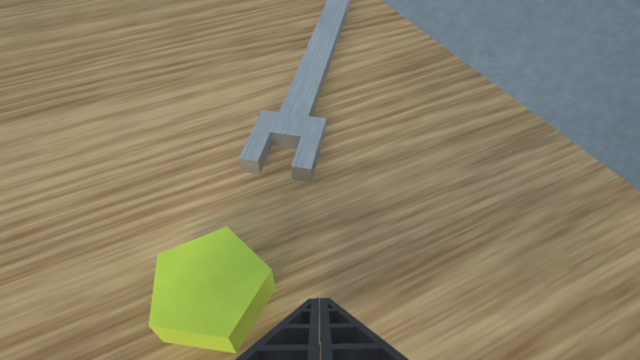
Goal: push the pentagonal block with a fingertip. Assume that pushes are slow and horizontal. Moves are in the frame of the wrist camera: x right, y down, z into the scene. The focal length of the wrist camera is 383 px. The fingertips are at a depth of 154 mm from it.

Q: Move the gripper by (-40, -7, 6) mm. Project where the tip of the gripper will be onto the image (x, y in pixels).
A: (223, 290)

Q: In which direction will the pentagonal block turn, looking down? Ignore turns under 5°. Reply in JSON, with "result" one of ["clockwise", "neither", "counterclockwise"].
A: {"result": "neither"}
